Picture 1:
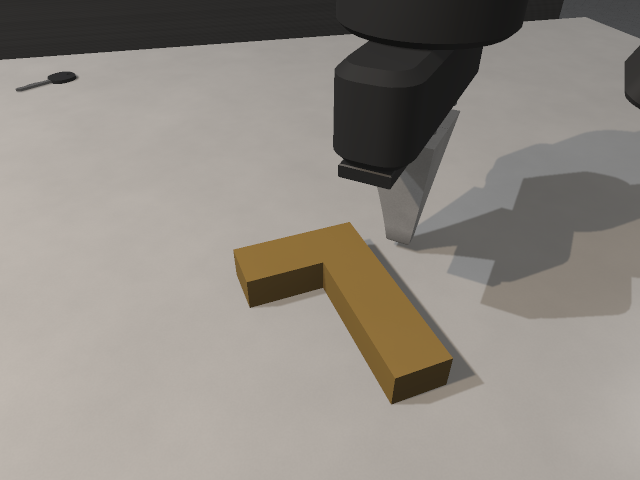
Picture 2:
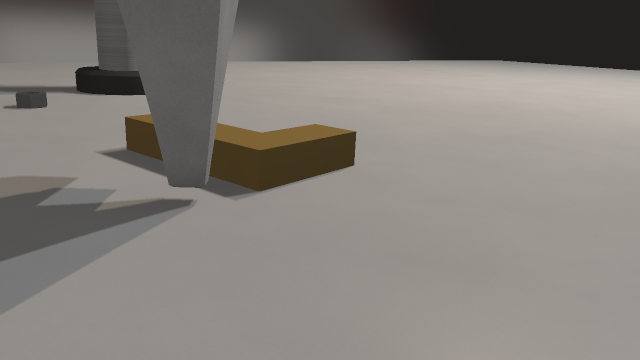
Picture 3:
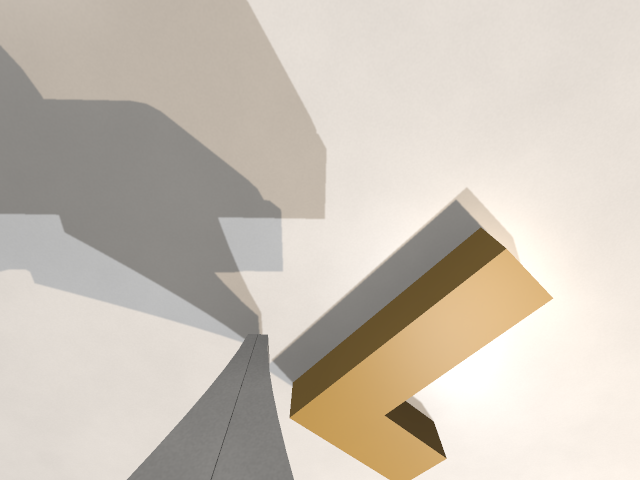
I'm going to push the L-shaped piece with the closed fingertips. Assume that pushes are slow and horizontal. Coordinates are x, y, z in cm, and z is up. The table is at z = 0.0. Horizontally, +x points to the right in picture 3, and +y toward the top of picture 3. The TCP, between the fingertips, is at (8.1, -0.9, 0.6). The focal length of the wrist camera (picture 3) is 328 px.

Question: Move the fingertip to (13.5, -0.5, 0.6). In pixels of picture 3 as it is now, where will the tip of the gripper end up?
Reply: (401, 338)

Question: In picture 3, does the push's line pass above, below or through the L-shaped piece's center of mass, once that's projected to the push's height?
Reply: Above it

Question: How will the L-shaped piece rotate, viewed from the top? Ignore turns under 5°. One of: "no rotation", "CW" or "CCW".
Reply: CW

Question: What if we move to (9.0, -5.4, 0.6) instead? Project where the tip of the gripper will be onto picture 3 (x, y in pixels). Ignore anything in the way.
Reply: (288, 426)
